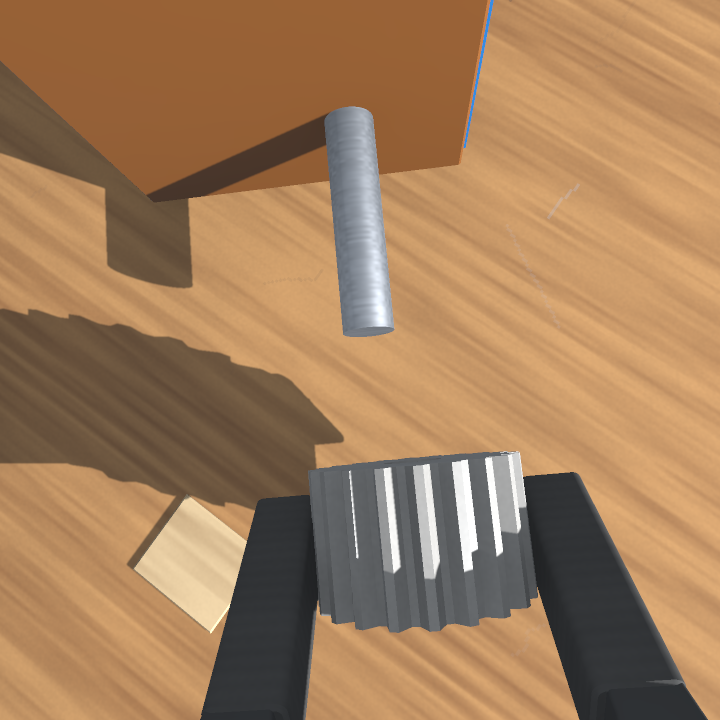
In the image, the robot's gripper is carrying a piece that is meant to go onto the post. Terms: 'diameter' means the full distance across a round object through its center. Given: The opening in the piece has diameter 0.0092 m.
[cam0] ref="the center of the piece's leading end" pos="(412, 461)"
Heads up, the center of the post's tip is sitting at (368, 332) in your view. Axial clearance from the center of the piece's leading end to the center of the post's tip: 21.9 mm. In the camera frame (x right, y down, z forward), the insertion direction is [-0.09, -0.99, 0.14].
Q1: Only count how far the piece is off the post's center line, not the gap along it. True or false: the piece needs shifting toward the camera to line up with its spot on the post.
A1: False
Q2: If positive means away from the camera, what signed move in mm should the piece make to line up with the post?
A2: +4 mm
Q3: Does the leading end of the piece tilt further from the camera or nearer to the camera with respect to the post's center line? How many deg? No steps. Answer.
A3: 0 deg
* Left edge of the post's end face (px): (343, 334)
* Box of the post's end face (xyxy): [343, 326, 394, 337]
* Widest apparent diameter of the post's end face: 51 px
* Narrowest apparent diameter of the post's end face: 10 px
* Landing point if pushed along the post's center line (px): (398, 324)
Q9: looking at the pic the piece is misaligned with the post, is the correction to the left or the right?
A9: to the left
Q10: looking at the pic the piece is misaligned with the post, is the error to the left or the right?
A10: to the right
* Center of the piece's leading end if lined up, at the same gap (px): (381, 462)
